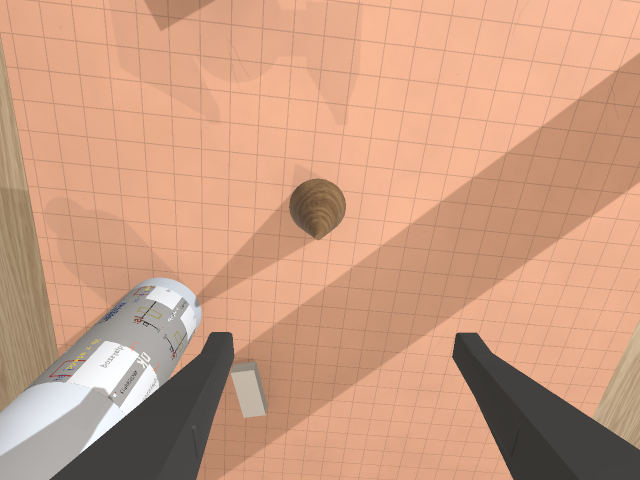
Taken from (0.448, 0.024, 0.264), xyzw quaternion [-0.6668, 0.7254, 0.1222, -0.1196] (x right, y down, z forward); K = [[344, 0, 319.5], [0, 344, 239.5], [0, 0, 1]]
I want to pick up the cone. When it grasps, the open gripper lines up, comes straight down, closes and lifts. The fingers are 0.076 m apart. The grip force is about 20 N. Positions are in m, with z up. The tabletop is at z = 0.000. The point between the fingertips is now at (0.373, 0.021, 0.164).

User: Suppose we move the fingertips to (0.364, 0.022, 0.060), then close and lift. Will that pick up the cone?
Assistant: No.

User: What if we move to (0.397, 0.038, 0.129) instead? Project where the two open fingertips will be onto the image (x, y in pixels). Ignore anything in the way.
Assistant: (203, 247) and (385, 247)

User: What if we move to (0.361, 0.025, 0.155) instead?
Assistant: (233, 356) and (431, 356)
